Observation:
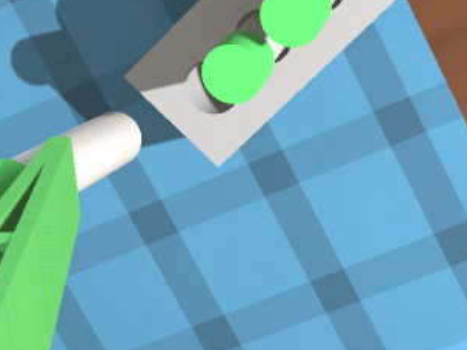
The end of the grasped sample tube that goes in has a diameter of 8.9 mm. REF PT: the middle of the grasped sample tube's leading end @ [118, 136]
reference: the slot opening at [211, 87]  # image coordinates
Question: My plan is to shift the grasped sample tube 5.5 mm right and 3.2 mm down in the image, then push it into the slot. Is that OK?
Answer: No. Swing the grasped sample tube's tail end 7° right and 6° down in the image, pivoting on its tip. Then make that move, and push it straight in.

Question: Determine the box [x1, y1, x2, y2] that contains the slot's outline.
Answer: [184, 60, 239, 114]

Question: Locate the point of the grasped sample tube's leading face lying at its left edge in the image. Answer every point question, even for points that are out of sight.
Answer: [96, 134]

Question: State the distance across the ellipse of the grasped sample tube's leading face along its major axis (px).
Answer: 49 px

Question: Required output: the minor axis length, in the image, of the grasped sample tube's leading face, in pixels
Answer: 43 px

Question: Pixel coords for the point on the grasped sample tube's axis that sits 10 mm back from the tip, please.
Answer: [88, 153]

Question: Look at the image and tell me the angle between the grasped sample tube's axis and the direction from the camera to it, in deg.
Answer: 31°

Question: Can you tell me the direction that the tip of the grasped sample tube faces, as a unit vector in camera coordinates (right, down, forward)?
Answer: [0.22, -0.15, 0.96]

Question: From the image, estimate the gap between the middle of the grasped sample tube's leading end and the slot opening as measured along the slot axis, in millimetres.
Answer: 34.8 mm

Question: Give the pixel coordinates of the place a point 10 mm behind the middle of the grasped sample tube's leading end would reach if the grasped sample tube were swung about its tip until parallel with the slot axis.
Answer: [95, 160]

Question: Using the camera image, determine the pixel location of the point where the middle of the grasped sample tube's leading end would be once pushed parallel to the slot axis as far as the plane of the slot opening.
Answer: [183, 70]
